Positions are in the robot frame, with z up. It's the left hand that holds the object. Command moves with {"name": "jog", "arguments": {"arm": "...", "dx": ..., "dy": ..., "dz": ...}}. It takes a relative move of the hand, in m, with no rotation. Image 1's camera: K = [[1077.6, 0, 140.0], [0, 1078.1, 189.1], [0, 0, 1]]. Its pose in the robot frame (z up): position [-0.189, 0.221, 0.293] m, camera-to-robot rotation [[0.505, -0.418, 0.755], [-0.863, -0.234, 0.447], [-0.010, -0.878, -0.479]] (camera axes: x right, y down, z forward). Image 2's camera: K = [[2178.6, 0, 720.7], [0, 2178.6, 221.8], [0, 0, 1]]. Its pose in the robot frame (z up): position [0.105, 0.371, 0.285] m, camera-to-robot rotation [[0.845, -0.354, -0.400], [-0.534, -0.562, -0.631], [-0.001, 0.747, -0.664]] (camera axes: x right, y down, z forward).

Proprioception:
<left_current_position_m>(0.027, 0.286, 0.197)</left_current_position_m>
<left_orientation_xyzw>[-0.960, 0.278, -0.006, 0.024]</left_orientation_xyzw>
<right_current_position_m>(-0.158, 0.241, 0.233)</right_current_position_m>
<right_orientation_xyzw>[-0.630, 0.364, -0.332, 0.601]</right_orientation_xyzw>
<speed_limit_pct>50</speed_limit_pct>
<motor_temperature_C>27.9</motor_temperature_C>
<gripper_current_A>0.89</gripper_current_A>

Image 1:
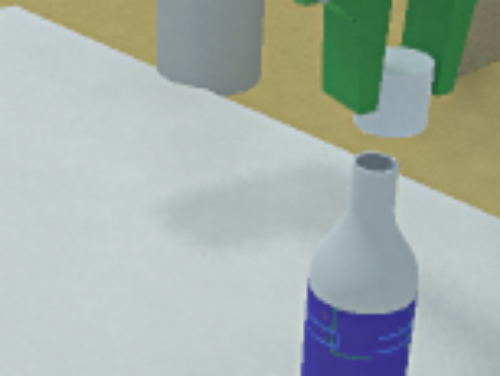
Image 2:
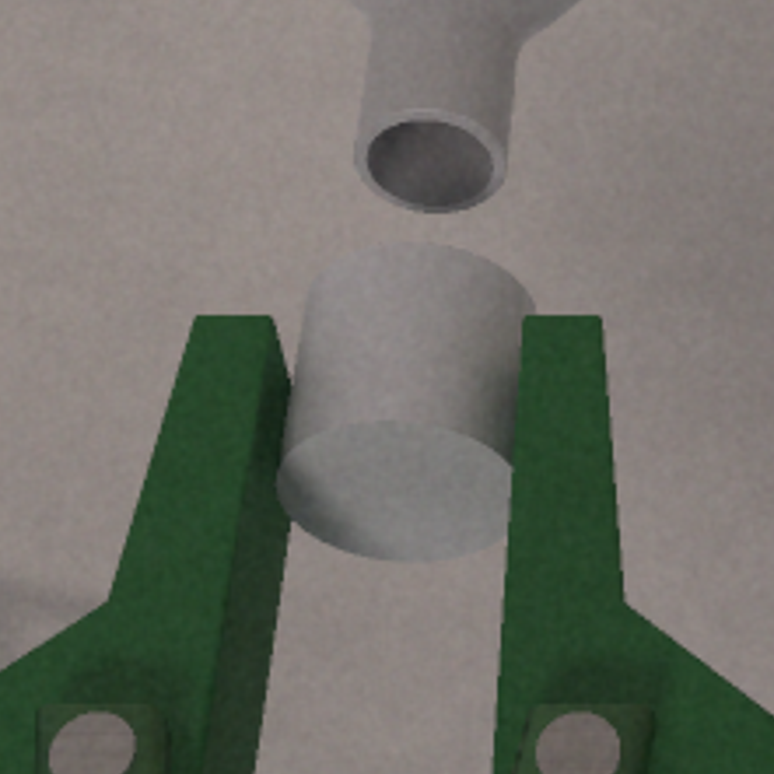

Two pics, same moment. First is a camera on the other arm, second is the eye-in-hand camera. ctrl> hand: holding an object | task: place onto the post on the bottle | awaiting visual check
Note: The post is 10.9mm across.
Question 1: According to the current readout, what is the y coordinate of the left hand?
0.286
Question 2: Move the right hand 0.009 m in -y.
{"name": "jog", "arguments": {"arm": "right", "dx": 0.000, "dy": -0.009, "dz": 0.000}}
